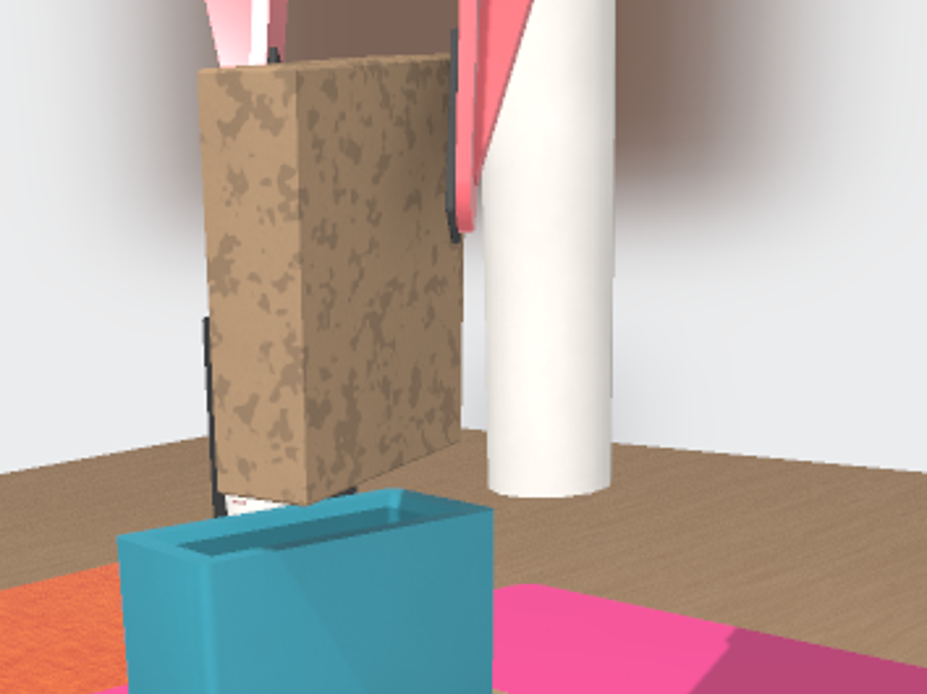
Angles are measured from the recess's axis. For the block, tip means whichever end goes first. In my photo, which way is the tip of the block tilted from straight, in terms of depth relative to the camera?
Away from the camera
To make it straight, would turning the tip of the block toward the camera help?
Yes
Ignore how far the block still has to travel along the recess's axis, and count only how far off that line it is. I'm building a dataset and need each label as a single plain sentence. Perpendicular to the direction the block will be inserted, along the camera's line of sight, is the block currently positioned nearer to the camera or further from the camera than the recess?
It is positioned nearer to the camera.
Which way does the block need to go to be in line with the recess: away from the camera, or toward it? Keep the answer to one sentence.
It needs to go away from the camera.
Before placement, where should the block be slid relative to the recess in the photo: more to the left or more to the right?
It should be slid more to the left.
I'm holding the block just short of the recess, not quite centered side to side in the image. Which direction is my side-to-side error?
Rightward.
